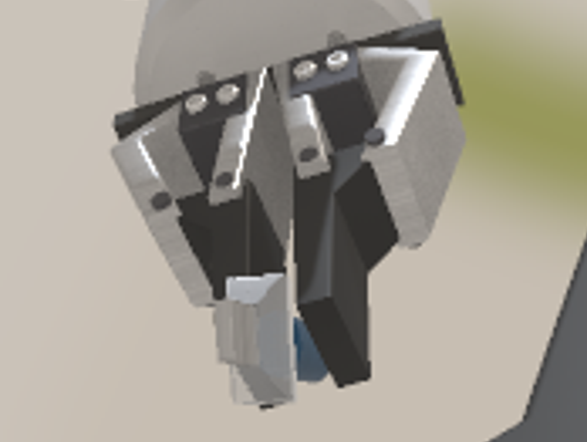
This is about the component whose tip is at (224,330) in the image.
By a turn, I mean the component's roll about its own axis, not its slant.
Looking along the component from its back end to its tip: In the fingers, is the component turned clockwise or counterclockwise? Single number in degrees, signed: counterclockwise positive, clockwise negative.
12
